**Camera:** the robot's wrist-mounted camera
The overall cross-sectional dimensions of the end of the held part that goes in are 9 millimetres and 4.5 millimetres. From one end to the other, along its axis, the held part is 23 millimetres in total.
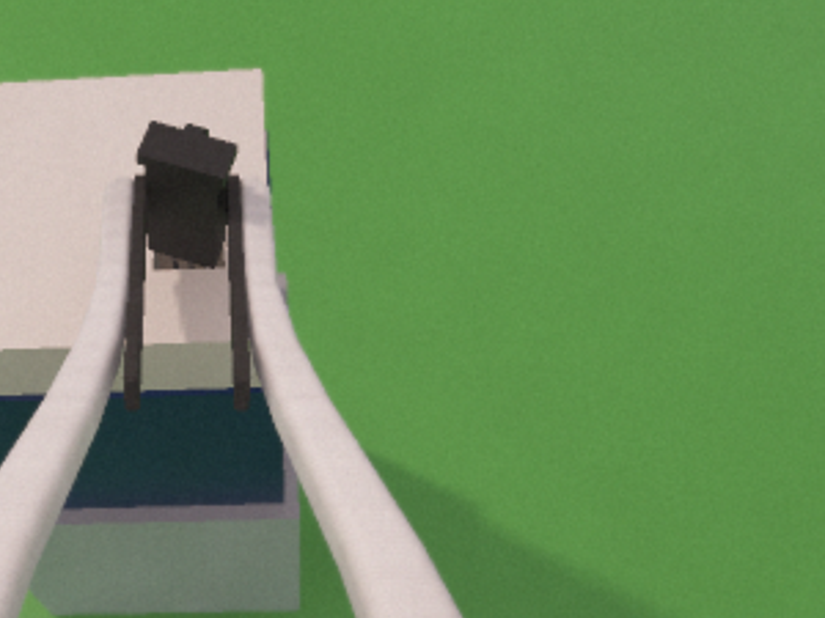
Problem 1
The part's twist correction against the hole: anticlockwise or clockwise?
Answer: The twist correction is anticlockwise.

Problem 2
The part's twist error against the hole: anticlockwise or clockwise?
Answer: The twist error is clockwise.

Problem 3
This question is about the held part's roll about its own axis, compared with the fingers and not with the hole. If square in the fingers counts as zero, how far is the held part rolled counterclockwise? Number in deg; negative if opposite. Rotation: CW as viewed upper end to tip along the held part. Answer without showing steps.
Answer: -19

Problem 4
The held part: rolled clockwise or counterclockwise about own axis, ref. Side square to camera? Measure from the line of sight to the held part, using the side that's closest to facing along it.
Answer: clockwise
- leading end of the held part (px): (187, 246)
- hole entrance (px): (188, 252)
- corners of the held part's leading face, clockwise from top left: (160, 223), (225, 242), (214, 270), (148, 251)
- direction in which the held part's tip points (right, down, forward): [0.00, 0.54, 0.84]
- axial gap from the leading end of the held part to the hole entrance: 1.8 mm
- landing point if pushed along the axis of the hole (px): (188, 253)
